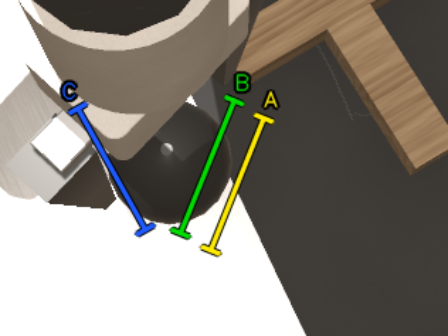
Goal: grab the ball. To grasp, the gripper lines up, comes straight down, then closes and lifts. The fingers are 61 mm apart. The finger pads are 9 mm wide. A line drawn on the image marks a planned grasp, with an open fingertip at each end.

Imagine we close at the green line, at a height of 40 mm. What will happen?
It slips out of the fingers as they lift.
